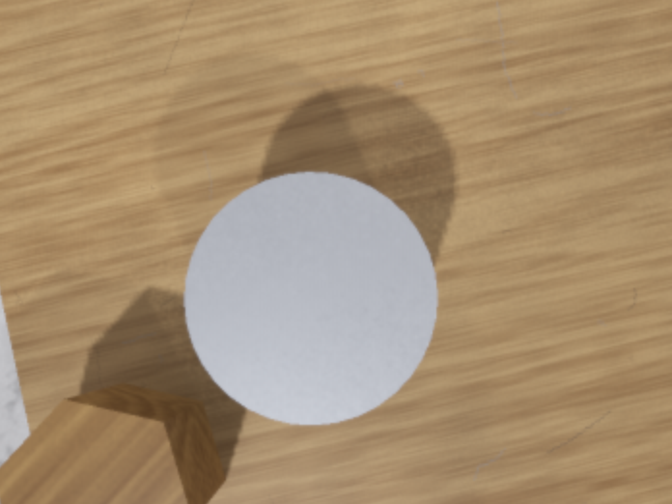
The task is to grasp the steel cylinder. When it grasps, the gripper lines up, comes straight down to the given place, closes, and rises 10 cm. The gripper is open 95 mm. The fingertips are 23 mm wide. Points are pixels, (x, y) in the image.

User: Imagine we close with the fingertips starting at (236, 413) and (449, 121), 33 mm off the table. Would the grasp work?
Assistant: Yes.
